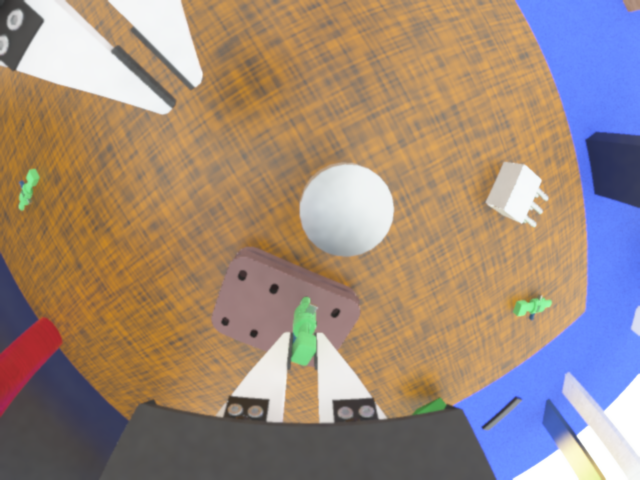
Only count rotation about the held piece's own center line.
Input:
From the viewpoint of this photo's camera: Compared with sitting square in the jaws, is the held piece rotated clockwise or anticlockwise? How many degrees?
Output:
Clockwise, 24.7 degrees

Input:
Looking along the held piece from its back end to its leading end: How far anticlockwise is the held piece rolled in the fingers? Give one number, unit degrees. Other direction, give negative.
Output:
-24.7

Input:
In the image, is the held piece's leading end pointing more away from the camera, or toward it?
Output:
Away
